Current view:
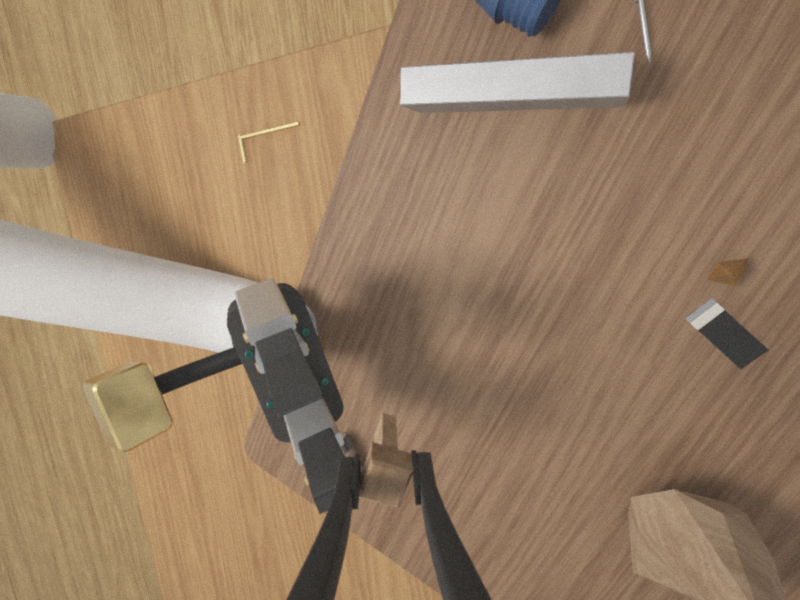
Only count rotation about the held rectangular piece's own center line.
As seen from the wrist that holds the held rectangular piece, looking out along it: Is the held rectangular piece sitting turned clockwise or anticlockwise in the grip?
Clockwise

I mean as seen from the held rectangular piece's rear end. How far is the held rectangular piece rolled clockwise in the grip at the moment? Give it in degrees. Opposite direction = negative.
+21.8

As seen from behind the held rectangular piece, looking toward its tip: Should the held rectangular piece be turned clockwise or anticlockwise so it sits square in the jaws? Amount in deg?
21.8° anticlockwise

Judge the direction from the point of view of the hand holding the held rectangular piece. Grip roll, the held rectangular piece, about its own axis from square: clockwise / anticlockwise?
Clockwise
